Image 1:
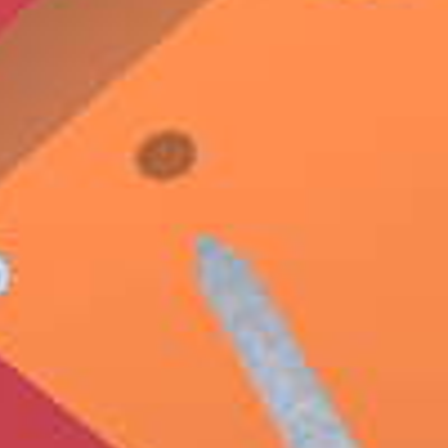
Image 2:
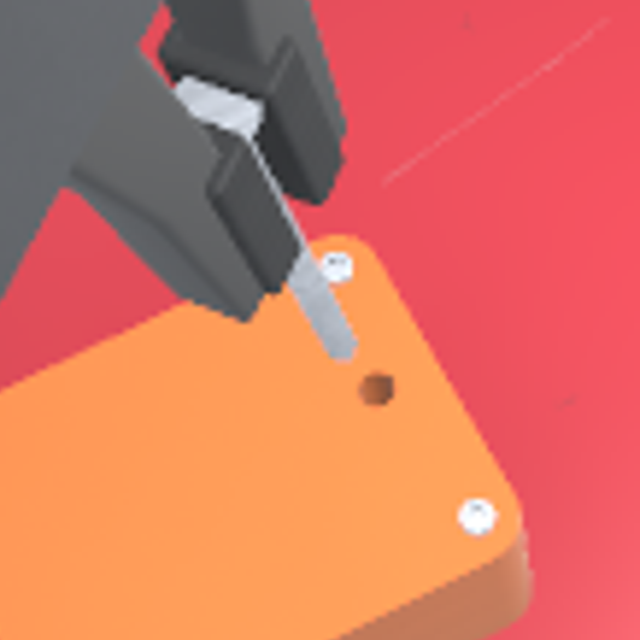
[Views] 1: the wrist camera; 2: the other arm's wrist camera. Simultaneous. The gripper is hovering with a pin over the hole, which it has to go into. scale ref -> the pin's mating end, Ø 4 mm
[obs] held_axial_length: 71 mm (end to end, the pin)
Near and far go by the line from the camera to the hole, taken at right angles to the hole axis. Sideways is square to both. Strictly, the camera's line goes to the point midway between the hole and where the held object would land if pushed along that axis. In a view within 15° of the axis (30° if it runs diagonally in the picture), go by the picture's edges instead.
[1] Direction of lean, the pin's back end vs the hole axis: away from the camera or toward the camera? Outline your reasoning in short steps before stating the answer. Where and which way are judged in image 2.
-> Leading end at (349, 360)
50 mm back along its center line: (261, 199)
If it were straight, that would be at (284, 141)
The difference has a component of 47.5 px toward the camera
At about 8.34 px/mm, that's 47.5 / 8.34 = 5.7 mm
Its back end leans asin(5.7 / 50) = 7° that way, so its leading end points away from the camera
Final answer: Toward

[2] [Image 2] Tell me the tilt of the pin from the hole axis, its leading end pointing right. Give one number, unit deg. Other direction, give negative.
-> +4
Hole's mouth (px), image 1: (166, 158)
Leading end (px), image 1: (201, 236)
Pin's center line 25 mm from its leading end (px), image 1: (300, 412)
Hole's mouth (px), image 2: (376, 388)
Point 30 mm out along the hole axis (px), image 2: (344, 276)
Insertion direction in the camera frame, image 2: [0.04, 0.56, 0.83]
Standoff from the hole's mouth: 10.4 mm
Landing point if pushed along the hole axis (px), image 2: (360, 396)
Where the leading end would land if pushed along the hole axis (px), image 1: (184, 174)

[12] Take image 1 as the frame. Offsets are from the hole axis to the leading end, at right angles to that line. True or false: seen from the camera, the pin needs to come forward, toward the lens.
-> True

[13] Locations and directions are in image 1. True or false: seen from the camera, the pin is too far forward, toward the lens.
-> False
